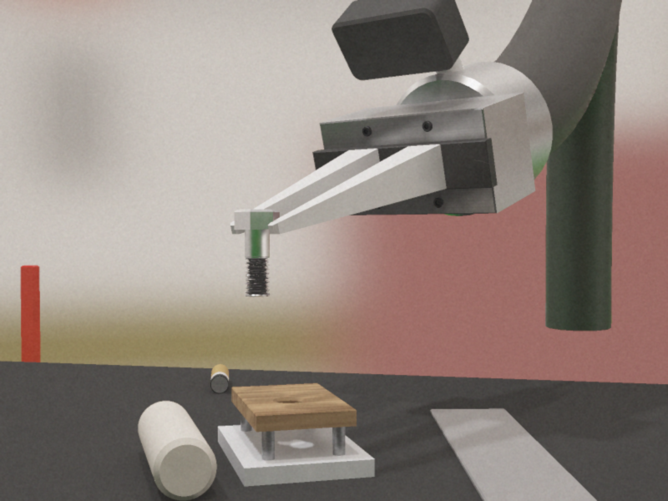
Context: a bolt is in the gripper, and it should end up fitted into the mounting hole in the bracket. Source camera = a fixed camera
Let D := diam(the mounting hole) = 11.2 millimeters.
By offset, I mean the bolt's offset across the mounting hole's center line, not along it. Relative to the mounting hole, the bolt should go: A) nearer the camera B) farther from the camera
B
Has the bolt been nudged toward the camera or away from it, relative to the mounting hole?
Toward it
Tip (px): (257, 295)
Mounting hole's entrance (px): (289, 400)
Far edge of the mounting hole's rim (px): (289, 397)
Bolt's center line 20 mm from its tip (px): (257, 244)
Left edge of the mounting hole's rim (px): (275, 400)
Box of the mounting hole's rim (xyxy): [275, 397, 303, 402]
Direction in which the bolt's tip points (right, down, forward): [0.00, 1.00, 0.02]
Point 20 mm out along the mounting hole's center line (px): (289, 350)
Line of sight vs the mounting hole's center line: 79.4 deg
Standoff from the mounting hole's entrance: 43 mm
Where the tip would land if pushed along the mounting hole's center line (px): (257, 406)
